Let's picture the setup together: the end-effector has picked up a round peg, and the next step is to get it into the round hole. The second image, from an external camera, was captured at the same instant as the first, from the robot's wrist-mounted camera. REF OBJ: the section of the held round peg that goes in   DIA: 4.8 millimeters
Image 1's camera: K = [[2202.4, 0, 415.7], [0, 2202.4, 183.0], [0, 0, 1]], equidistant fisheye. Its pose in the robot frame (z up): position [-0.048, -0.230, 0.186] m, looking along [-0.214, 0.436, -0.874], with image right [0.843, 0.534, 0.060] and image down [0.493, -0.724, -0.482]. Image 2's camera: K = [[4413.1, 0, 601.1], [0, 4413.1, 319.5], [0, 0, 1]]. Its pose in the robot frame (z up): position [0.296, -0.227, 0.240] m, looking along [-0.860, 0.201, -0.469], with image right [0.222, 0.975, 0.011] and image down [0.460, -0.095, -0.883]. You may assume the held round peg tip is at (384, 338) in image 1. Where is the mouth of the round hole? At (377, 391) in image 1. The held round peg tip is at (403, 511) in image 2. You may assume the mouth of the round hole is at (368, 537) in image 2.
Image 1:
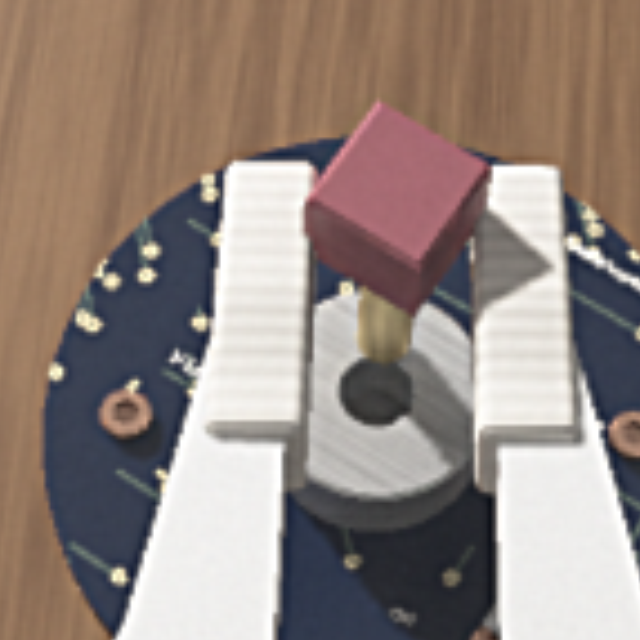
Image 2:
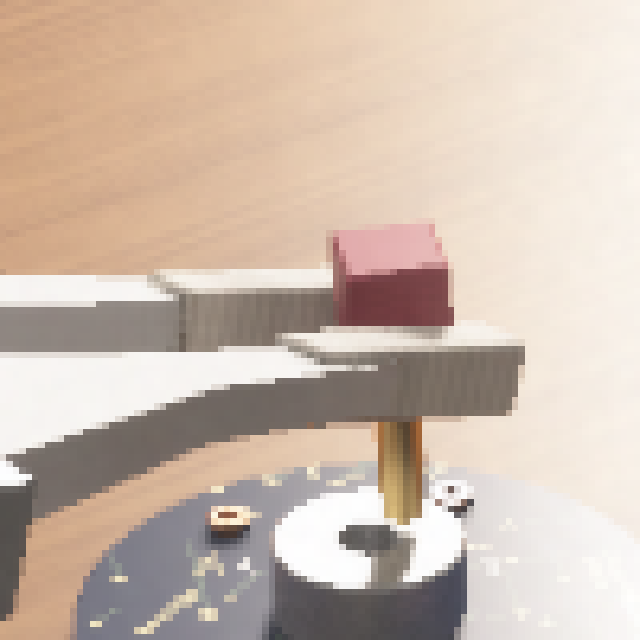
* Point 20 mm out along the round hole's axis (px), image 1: (388, 290)
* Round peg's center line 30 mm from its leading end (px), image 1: (399, 184)
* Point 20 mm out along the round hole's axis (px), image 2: (365, 364)
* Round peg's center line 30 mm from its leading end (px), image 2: (389, 251)
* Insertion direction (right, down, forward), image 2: [-0.01, 0.88, 0.47]
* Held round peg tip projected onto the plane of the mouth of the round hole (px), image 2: (403, 524)
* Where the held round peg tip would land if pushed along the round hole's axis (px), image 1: (383, 345)
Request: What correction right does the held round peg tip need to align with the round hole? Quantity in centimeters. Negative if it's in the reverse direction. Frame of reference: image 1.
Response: -0.01
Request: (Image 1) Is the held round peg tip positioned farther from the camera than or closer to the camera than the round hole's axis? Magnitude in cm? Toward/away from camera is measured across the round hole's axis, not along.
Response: Farther, 0.44 cm
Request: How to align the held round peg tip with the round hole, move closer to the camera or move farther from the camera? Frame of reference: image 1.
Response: Closer
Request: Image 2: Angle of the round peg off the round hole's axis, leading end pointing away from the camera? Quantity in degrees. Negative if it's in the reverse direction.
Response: 1
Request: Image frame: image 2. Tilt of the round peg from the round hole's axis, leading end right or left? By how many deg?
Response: Right, 2 deg
